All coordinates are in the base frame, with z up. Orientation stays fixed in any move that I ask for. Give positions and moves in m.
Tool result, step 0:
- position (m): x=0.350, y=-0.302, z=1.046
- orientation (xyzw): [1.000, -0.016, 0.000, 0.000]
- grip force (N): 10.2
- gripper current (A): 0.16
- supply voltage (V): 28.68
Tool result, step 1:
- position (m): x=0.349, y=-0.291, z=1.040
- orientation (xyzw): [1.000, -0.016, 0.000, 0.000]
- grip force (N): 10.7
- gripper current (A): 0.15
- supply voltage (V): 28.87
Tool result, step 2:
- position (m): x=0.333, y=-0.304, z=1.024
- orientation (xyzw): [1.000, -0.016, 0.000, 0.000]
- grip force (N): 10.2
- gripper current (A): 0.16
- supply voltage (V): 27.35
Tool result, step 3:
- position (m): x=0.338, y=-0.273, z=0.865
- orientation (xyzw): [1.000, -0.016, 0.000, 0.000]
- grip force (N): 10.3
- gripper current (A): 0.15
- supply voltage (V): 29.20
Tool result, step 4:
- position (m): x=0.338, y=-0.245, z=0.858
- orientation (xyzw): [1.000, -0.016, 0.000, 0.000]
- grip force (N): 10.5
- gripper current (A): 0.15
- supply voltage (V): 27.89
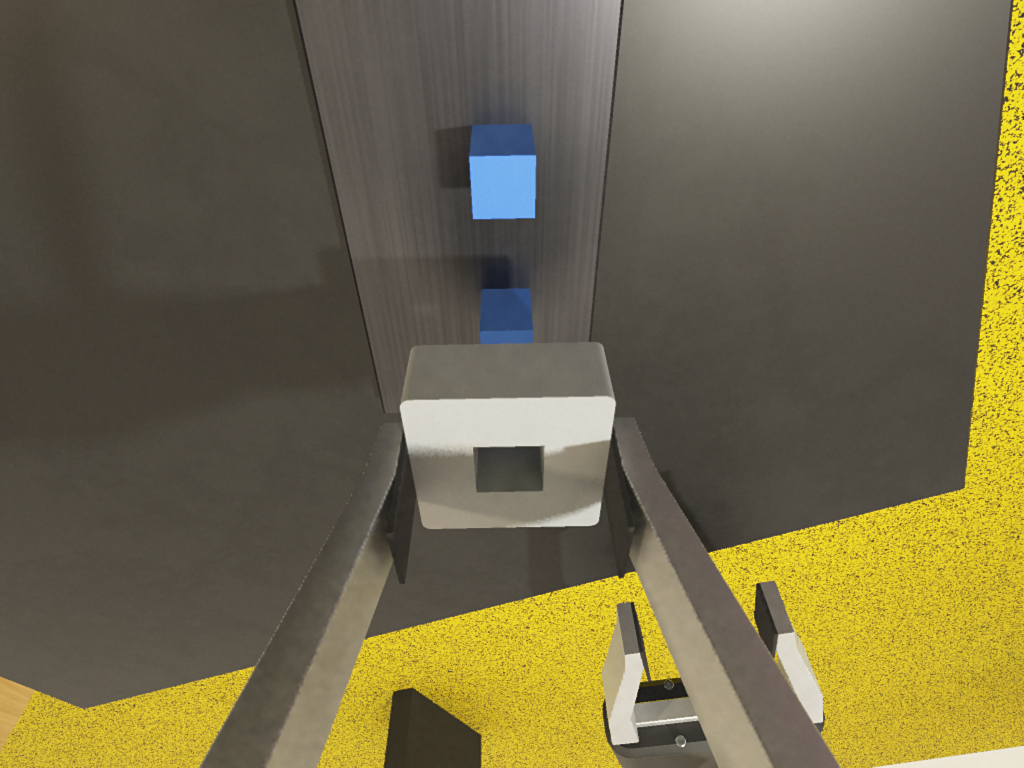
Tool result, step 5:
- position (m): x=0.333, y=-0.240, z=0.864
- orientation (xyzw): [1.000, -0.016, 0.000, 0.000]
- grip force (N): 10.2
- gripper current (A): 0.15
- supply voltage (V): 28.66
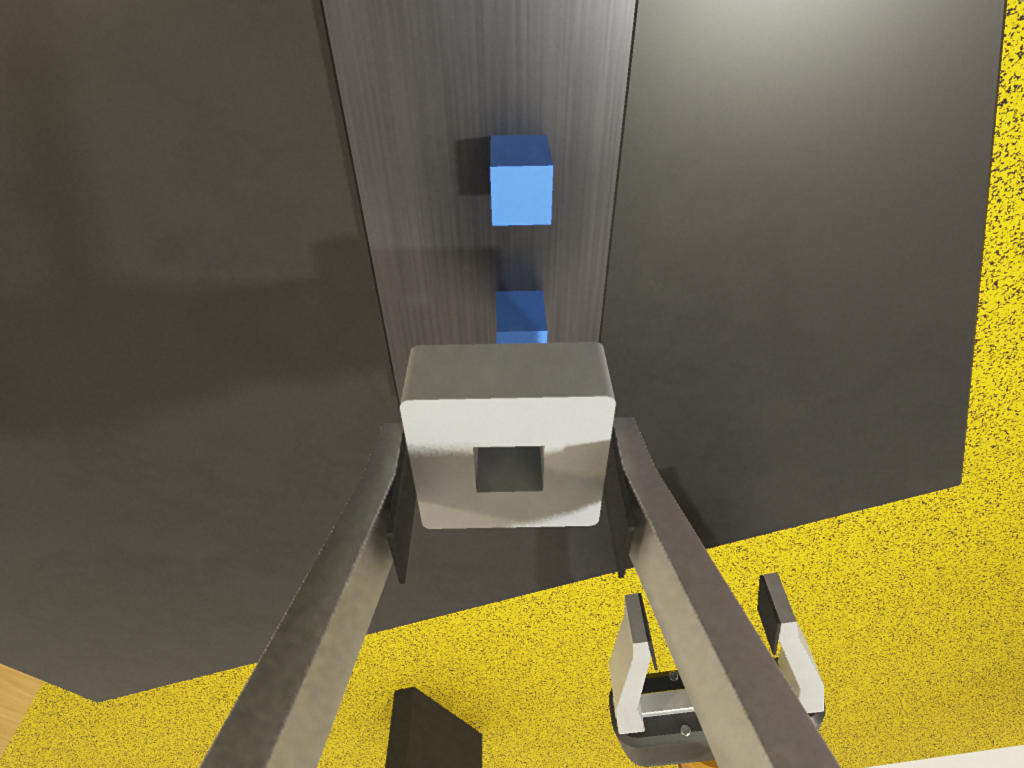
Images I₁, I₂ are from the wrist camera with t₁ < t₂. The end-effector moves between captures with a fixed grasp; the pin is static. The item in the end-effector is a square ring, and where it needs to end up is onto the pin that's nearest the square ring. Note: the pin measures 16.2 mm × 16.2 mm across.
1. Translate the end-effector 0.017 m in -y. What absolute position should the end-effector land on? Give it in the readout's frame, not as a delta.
x=0.333, y=-0.257, z=0.864
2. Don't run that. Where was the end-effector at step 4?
x=0.338, y=-0.245, z=0.858
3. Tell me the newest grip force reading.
10.2 N
